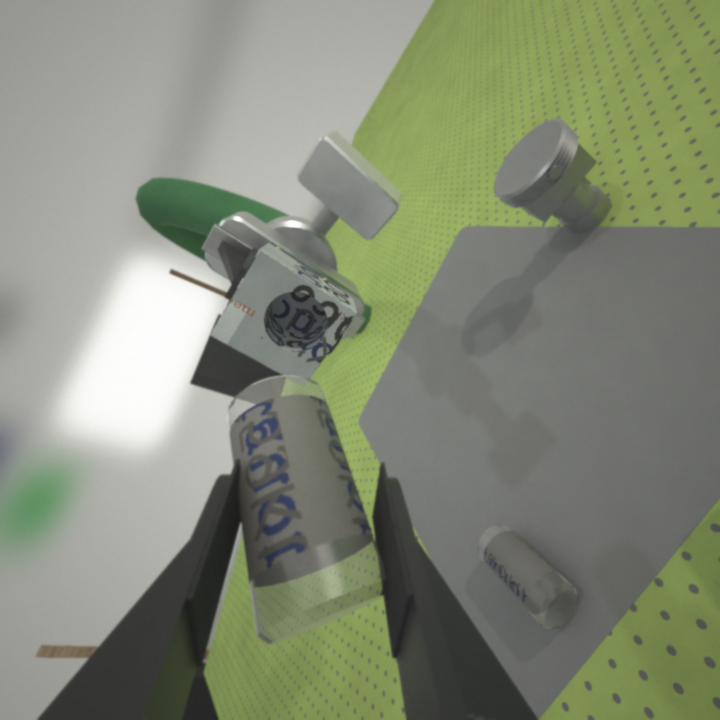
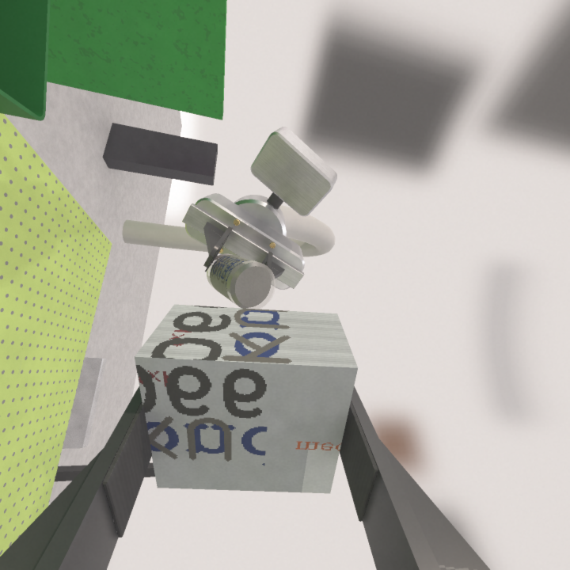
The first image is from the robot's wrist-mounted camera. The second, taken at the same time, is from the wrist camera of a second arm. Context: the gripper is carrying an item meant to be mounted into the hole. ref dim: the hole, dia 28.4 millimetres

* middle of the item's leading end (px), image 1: (276,400)
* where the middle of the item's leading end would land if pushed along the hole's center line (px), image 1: (294,328)
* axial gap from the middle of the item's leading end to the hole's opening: 63.0 mm
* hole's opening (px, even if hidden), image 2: (241,358)
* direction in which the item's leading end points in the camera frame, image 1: [-0.33, -0.74, 0.59]

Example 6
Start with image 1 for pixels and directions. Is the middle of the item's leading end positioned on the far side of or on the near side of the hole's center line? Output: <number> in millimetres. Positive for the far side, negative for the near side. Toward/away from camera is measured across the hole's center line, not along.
2.7

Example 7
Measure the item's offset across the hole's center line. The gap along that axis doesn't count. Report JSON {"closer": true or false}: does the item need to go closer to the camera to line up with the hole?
{"closer": true}
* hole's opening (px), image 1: (296,322)
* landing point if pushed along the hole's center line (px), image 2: (239,364)
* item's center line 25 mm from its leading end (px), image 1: (296,483)
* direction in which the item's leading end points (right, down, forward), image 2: [0.49, 0.18, -0.85]

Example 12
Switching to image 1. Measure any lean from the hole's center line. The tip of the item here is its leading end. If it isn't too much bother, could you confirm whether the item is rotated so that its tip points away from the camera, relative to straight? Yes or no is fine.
No

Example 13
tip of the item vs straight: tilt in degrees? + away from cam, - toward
-21°
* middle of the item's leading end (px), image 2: (255,287)
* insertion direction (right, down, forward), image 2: [0.01, 0.39, -0.92]
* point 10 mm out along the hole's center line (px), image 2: (245,340)
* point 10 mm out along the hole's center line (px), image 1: (294,330)
